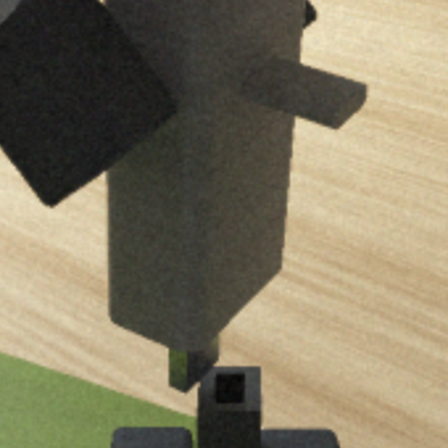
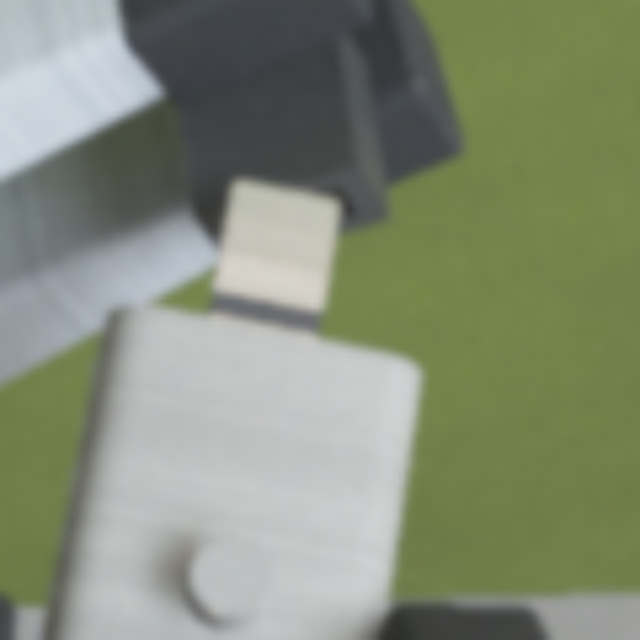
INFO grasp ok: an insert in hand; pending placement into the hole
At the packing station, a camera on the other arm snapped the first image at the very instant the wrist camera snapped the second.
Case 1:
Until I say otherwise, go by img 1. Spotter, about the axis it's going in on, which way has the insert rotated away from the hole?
Clockwise
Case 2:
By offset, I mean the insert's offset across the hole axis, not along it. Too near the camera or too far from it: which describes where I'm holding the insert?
Too far from it.
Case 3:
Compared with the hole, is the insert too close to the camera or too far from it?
Too far
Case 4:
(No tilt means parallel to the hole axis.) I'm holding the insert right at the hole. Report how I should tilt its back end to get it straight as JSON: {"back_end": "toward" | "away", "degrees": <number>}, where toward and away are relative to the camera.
{"back_end": "away", "degrees": 17}
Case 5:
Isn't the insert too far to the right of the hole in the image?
No
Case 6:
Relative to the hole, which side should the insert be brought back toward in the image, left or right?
Right
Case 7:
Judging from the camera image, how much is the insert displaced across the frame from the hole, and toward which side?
4 mm toward the left
